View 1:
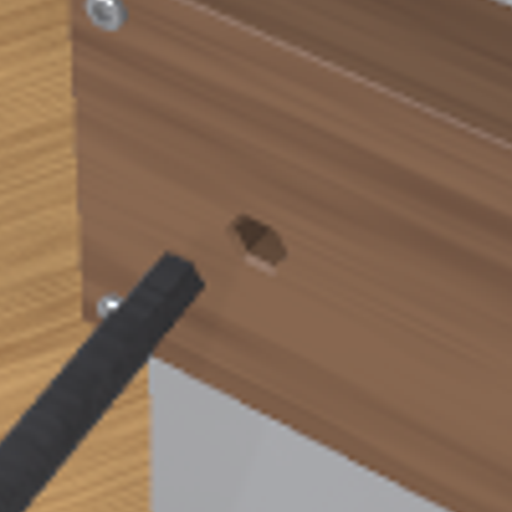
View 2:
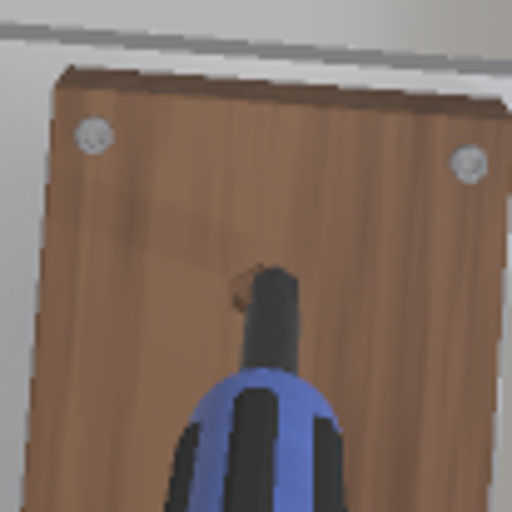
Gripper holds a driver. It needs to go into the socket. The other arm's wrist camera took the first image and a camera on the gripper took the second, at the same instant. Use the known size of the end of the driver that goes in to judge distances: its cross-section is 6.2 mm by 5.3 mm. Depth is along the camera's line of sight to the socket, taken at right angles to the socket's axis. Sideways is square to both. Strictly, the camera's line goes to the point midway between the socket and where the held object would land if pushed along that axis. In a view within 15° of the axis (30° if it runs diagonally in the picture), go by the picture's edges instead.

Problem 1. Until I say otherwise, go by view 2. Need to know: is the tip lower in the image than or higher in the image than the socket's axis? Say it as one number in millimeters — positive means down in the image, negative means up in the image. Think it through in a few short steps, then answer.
Tip at x=274, y=289, socket at x=258, y=298
Gap along the axis ≈ 9.1 mm
Pushed straight in, it lands at x=275, y=270
Its miss has a component of 27.6 px up in the image
Scale that way ≈ 8.24 px/mm
Offset = 27.6 / 8.24 = 3.3 mm
Answer: -3.3
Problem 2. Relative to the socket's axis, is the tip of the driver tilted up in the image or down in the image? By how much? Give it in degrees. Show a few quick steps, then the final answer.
Tip at x=274, y=289
50 mm back along its center line: x=262, y=452
If it were straight, that would be at x=271, y=431
The difference has a component of 21.6 px down in the image
At about 10.88 px/mm, that's 21.6 / 10.88 = 2.0 mm
Its back end leans asin(2.0 / 50) = 2° that way, so its tip points up in the image
Answer: 2 degrees up
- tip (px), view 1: x=181, y=272
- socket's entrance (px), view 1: x=258, y=245
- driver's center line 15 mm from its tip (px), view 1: x=102, y=368
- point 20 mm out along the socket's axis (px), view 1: x=149, y=365
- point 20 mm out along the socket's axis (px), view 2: x=255, y=345
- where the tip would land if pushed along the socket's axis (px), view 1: x=230, y=219
